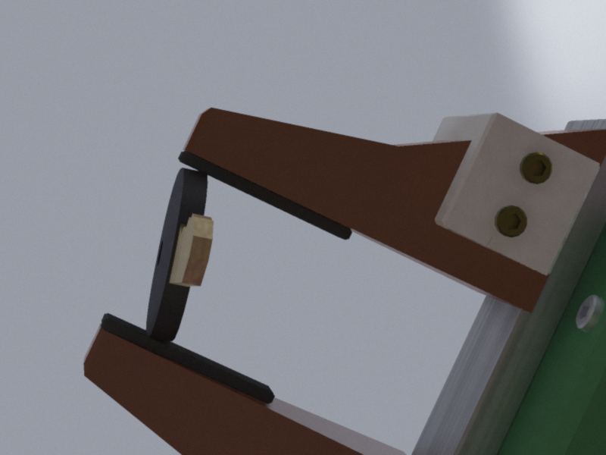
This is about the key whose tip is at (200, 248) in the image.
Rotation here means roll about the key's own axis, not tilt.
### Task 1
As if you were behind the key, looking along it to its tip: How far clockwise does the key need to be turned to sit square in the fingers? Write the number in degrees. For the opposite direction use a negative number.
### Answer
-14
